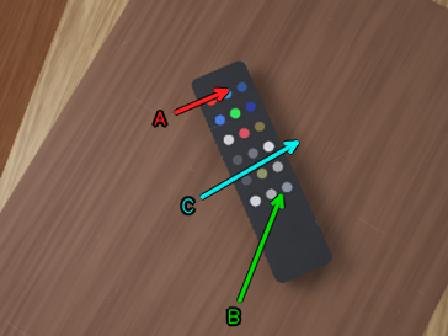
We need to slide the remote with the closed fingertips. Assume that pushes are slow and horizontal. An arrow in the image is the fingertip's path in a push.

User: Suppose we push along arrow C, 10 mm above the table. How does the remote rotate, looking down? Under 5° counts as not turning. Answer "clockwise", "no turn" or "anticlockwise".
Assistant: clockwise
